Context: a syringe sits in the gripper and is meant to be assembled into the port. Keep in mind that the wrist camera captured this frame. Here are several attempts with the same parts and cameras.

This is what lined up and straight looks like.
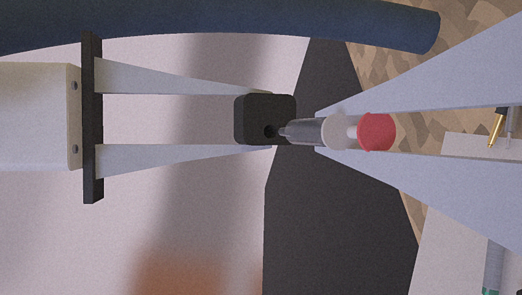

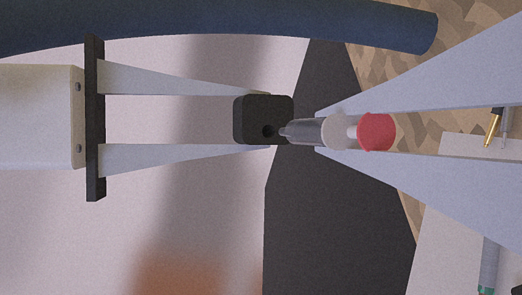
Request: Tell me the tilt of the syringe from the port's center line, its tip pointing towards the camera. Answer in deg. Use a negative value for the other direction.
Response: 0
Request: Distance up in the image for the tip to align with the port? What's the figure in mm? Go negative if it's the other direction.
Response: 0.0
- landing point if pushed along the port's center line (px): (266,131)
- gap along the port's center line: 23.5 mm

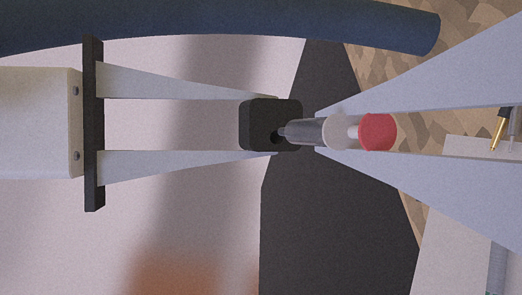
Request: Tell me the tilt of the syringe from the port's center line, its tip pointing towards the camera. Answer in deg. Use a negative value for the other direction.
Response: 0
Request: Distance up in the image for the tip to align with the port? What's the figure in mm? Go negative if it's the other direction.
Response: -3.3
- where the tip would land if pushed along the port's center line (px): (273,131)
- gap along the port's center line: 11.8 mm

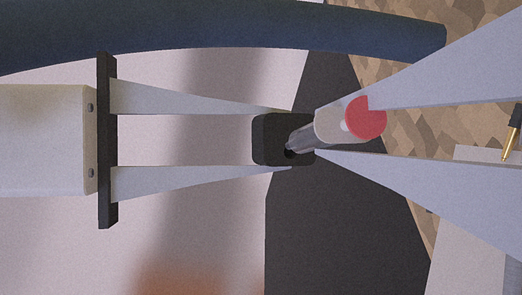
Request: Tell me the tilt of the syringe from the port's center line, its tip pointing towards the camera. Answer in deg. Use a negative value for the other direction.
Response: -6
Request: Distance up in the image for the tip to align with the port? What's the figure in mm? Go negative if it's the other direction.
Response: -3.6
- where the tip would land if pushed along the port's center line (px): (282,145)
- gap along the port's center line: 8.4 mm

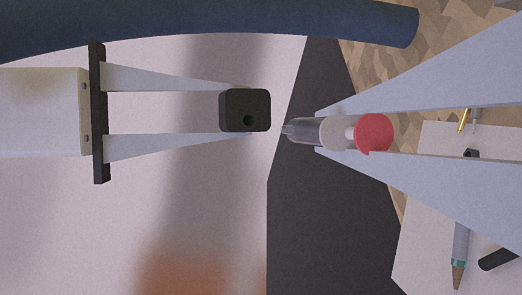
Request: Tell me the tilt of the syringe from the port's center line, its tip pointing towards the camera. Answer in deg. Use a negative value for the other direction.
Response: -1
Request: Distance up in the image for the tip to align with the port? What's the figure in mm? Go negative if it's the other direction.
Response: 6.2
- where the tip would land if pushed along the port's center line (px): (249,129)
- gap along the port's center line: 61.7 mm

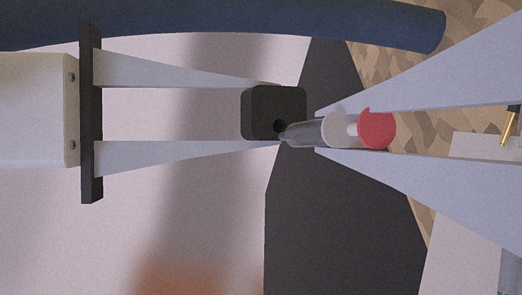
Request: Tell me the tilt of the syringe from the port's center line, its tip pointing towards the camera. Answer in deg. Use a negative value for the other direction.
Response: 0
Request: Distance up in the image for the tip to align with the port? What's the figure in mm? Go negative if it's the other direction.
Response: 5.7
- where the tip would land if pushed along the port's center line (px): (279,136)
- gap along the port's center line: 4.2 mm
